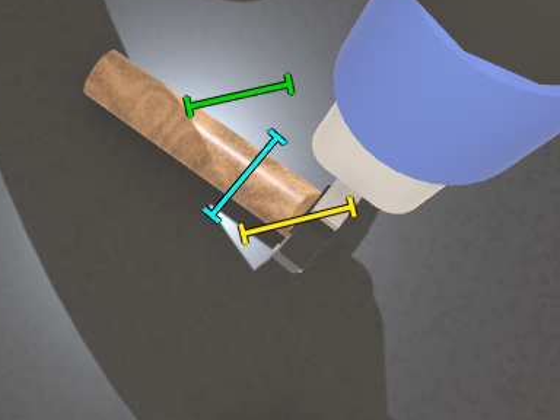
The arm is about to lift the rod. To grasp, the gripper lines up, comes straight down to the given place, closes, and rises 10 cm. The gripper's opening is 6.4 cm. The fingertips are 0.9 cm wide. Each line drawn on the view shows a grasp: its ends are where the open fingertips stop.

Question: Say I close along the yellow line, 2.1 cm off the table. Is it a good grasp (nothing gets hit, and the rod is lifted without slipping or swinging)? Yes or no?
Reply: No
